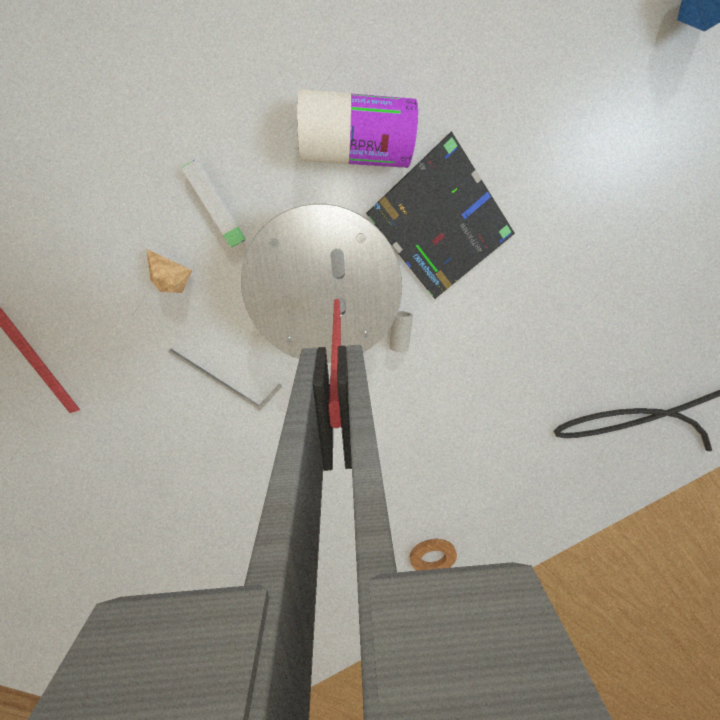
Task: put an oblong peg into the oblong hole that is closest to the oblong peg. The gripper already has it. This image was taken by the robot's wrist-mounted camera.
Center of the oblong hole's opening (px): [341, 307]
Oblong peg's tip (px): [337, 306]
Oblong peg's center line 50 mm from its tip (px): [336, 359]
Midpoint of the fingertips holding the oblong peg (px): [335, 386]
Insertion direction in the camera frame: [-0.06, -0.44, 0.90]
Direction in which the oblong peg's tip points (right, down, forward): [-0.06, -0.44, 0.90]
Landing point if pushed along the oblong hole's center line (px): [337, 295]
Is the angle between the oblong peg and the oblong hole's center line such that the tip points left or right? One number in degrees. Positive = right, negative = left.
0.0
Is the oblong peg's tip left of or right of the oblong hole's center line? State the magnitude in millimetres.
Left, 1.7 mm
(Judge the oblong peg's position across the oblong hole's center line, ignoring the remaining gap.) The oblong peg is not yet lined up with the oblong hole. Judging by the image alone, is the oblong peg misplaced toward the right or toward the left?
Toward the left
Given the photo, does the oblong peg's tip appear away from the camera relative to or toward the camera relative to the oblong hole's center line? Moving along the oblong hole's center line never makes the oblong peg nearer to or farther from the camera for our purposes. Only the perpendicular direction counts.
Toward
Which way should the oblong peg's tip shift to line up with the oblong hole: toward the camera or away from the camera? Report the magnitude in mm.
Away, 5.9 mm
